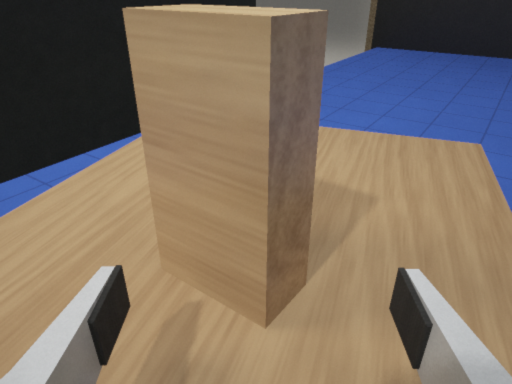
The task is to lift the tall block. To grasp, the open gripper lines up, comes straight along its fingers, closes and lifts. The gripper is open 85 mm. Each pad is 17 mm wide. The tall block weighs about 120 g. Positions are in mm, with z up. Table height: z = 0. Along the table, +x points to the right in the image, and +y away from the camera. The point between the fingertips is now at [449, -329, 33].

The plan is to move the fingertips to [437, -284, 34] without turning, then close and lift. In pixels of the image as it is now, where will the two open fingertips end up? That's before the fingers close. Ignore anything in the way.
[129, 210] and [332, 211]

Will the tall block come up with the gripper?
Yes.
